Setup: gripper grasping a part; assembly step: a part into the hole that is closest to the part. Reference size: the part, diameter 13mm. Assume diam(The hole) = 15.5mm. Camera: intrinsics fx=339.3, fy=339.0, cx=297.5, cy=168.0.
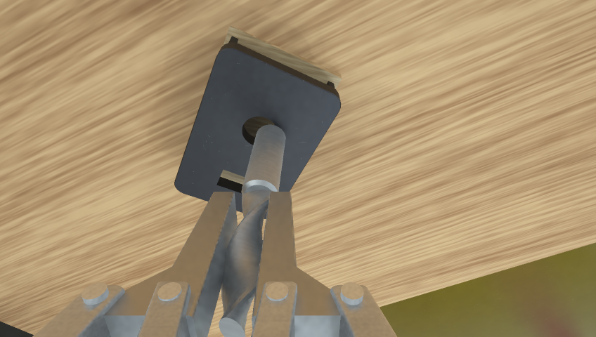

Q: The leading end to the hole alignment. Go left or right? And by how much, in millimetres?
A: left, 5 mm
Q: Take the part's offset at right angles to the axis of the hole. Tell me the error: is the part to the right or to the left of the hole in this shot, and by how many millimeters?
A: To the right, 5 millimeters
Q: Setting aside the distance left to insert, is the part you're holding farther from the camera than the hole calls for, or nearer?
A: Farther
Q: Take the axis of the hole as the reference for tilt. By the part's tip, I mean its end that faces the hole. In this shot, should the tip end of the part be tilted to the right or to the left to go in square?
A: It should be tilted to the left.
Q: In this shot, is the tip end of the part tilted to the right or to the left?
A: It's tilted to the right.
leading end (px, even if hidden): (271, 135)
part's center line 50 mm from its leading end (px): (254, 218)
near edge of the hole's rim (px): (261, 116)
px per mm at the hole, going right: 2.3
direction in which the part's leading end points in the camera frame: [0.05, -0.62, 0.79]
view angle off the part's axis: 33.3 deg
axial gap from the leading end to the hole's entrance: 0 mm
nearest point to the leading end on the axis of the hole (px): (259, 132)
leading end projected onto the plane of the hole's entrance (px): (271, 135)
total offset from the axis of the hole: 5 mm
